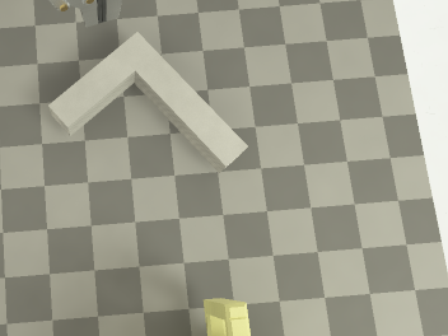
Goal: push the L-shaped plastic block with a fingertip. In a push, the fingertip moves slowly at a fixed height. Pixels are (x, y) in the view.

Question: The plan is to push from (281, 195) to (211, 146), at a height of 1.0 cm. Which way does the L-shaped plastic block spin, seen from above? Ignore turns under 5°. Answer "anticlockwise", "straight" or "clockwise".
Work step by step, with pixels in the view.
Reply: In the view, it goes mostly left.
The center of mass is at (147, 99).
The push's line passes through the center of mass.
Pushing left, through the center of mass, slides it with almost no turn.
Answer: straight
